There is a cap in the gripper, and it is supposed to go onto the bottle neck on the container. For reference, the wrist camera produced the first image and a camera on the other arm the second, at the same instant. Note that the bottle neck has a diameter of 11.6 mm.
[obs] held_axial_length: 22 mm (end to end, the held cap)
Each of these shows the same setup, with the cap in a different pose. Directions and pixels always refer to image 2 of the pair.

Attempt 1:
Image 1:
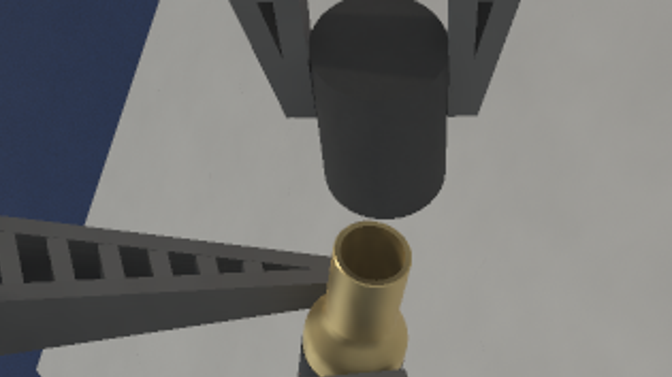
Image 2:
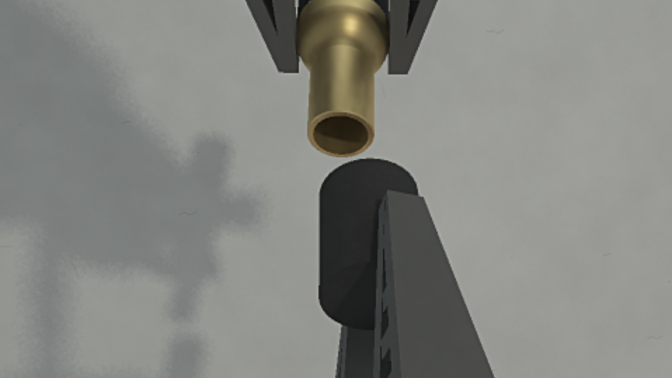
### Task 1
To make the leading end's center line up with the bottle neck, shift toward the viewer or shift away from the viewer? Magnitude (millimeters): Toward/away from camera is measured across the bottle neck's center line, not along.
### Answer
Toward, 1.5 mm
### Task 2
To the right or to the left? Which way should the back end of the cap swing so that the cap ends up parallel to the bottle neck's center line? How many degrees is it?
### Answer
Left, 2 degrees
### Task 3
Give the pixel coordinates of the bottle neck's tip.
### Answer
(340, 135)
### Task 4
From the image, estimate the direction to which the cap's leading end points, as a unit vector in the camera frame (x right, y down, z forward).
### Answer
[-0.05, -0.82, 0.57]
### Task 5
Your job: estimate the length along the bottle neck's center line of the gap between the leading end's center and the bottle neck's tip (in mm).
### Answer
11.5 mm

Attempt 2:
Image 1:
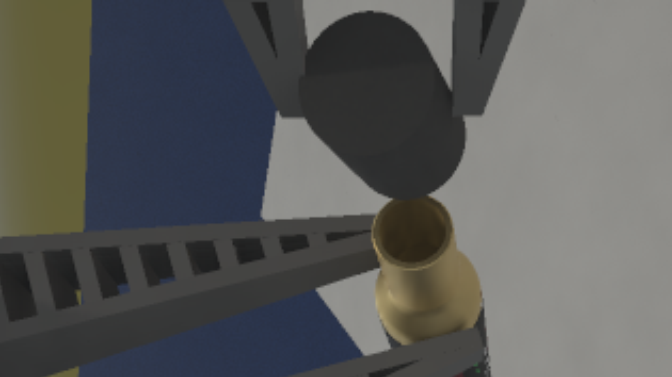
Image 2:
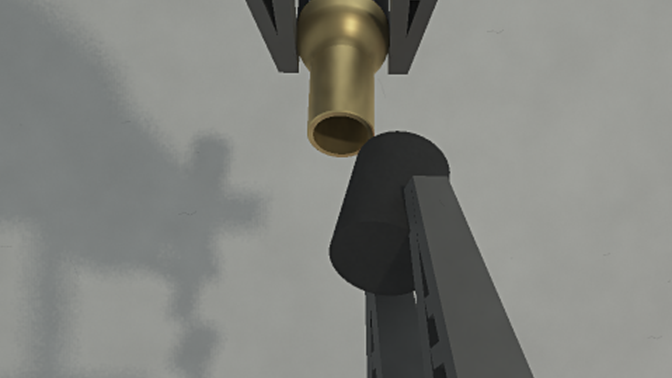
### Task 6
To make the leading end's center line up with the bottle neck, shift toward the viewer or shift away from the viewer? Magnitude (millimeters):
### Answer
Toward, 3.3 mm
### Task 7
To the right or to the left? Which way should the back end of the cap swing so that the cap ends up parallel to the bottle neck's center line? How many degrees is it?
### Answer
Right, 11 degrees
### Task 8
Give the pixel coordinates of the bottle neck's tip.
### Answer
(340, 135)
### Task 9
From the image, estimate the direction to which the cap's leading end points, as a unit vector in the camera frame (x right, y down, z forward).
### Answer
[0.18, -0.79, 0.58]
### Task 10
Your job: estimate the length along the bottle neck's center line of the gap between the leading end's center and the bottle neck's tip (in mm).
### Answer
4.7 mm
